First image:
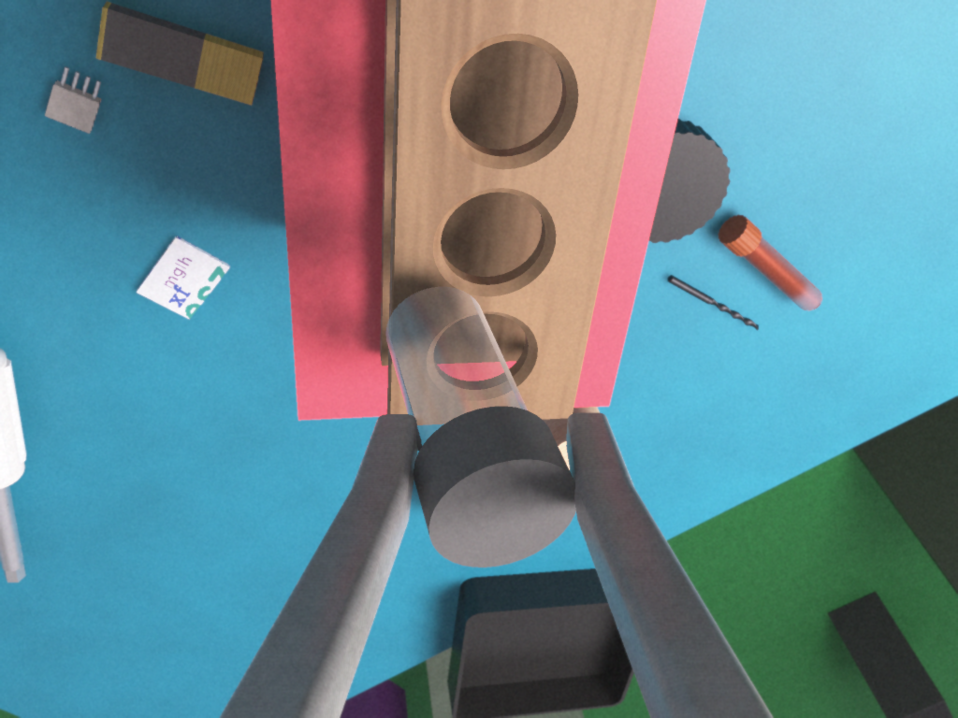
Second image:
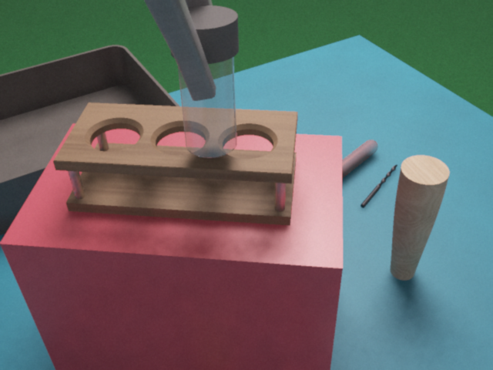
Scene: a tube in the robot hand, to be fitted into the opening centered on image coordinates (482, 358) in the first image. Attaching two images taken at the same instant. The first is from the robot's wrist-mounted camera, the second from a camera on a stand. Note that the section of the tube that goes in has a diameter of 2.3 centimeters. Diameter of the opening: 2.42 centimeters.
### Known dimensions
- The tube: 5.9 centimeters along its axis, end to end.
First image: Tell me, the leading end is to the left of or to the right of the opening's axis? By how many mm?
Left, 9 mm
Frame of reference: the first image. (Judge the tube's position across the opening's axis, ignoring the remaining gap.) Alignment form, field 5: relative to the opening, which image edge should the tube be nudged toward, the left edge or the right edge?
Right edge
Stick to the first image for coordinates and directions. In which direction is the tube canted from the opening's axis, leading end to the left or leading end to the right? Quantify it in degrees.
Left, 5 deg
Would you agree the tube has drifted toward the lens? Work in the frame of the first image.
Yes
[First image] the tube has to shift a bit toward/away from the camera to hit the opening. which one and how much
away, 18 mm
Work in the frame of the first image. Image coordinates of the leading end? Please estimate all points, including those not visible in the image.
(434, 326)
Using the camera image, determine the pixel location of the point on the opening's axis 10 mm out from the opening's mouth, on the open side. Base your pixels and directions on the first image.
(489, 383)
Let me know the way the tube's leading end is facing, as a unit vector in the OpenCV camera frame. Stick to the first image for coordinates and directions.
[-0.25, -0.60, 0.76]
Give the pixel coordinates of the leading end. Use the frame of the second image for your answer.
(211, 145)
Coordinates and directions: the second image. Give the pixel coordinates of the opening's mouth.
(247, 140)
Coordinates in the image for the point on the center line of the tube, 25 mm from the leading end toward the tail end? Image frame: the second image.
(208, 94)
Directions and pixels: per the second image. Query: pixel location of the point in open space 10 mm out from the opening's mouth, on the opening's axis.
(247, 122)
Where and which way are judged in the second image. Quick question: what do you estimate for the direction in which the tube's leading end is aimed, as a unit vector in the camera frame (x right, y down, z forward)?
[0.03, 0.82, 0.58]
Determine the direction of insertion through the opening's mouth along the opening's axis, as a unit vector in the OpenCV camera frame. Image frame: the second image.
[0.03, 0.76, 0.65]
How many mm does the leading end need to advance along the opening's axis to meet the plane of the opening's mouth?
6 mm
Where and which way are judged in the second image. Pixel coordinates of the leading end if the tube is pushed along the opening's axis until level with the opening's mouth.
(212, 156)
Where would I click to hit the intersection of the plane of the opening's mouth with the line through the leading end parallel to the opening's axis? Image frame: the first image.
(431, 311)
